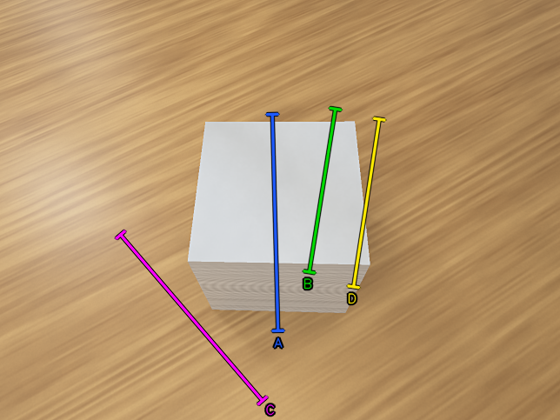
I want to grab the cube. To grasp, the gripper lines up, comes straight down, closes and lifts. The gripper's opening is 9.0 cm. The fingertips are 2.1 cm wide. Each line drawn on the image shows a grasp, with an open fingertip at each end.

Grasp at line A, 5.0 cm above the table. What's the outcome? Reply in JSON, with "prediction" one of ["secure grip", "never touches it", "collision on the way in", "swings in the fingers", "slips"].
{"prediction": "secure grip"}
